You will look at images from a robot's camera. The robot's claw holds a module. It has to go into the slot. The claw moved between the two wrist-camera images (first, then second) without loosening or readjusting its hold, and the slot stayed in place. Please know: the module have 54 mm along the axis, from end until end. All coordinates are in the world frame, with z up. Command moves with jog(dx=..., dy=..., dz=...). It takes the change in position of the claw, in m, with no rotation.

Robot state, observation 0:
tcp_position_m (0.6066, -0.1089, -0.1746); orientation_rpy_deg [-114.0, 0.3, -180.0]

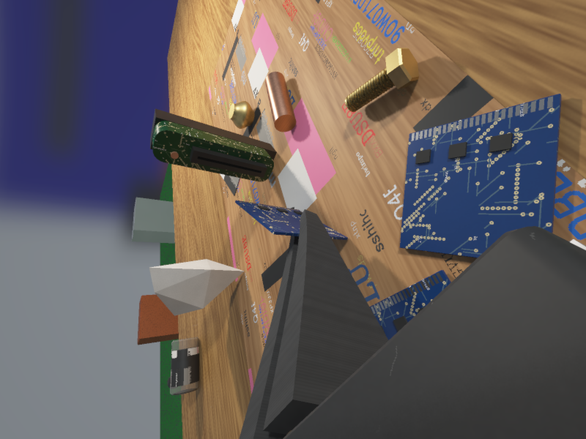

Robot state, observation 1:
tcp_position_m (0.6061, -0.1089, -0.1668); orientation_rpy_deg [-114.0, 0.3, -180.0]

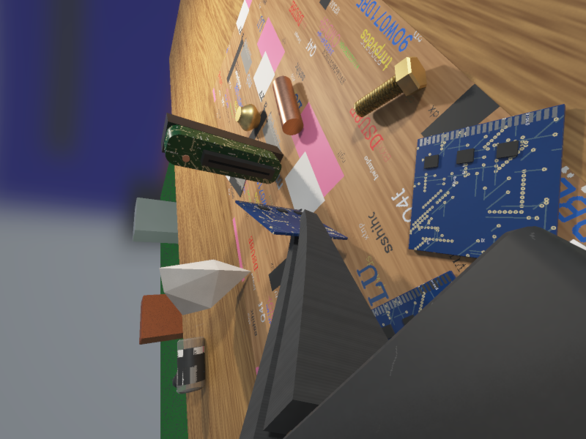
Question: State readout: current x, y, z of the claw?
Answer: (0.6061, -0.1089, -0.1668)

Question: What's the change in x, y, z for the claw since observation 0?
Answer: (-0.0005, 0.0000, 0.0078)

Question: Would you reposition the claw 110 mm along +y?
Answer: jog(dx=0.0000, dy=0.1100, dz=0.0000)
